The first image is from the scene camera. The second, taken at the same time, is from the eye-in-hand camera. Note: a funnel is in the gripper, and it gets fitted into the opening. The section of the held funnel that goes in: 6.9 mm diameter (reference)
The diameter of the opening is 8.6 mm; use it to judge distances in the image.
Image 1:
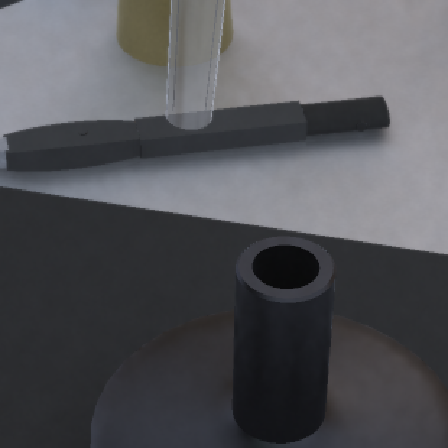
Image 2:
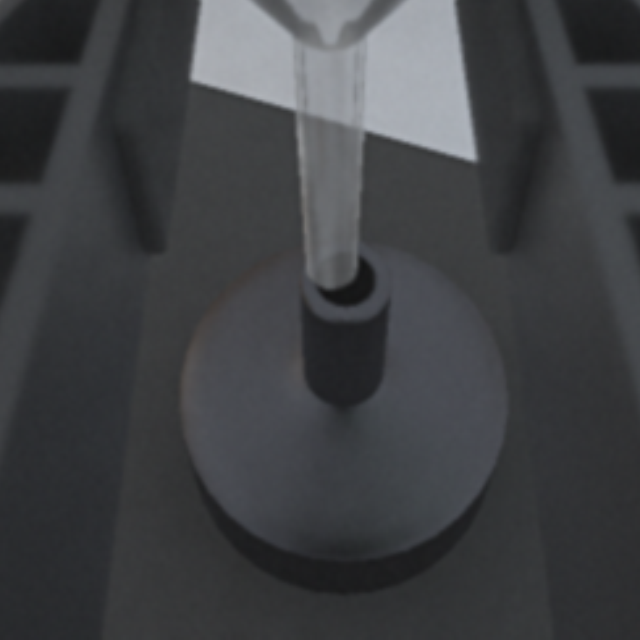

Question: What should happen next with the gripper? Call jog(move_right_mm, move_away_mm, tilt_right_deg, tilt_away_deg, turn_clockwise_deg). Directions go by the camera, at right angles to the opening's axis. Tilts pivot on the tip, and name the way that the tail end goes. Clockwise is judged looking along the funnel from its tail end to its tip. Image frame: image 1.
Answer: jog(12.3, -0.2, -4, -1, 0)
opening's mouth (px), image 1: (285,266)
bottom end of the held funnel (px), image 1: (188,115)
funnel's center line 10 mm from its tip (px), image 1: (194,43)
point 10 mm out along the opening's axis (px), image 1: (289,205)
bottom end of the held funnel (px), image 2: (331,267)
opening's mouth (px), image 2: (345,279)
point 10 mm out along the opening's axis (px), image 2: (346,238)
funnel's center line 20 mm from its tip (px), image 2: (330,145)
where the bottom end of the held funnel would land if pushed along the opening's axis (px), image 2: (331,363)
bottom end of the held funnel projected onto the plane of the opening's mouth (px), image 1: (189,263)
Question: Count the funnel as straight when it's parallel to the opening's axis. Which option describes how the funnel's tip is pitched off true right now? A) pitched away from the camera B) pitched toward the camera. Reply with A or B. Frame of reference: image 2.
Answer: B
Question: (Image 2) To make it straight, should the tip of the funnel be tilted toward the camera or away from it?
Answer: The tip should be tilted 4° away from the camera.
